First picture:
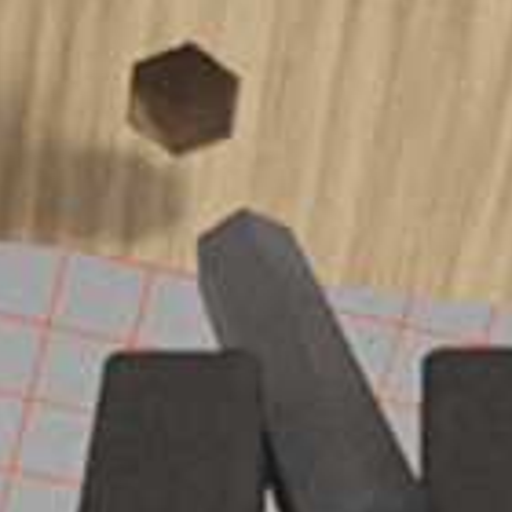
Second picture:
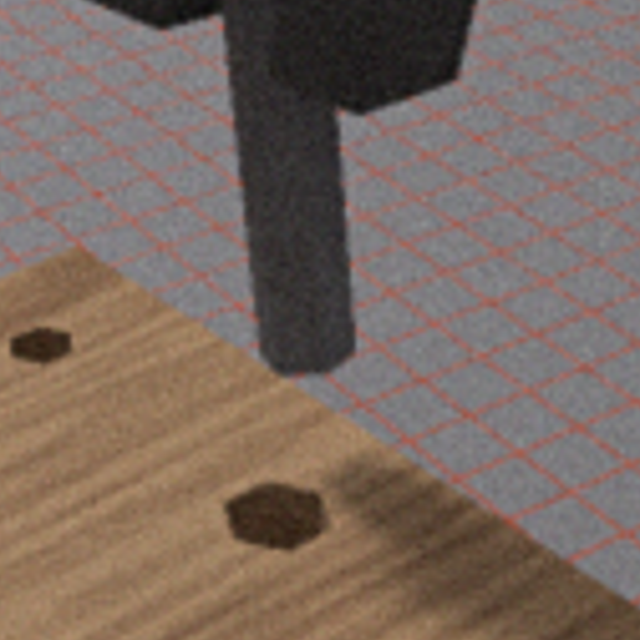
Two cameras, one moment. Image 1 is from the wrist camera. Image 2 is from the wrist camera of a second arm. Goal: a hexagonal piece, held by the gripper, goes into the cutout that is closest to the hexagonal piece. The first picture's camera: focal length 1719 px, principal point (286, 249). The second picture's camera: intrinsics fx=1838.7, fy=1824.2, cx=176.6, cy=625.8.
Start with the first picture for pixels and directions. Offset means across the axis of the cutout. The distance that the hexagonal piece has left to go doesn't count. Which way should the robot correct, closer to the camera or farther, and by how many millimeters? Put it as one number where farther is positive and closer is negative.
-10.4 mm
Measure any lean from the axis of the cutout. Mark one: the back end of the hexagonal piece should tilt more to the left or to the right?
left
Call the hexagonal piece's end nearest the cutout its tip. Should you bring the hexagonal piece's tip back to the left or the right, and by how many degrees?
The right, 8°
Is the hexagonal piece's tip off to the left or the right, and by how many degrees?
The left, 8°
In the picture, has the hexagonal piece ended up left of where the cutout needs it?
No
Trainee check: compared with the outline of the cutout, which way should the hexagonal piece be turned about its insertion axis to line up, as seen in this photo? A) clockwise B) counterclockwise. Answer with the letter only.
A
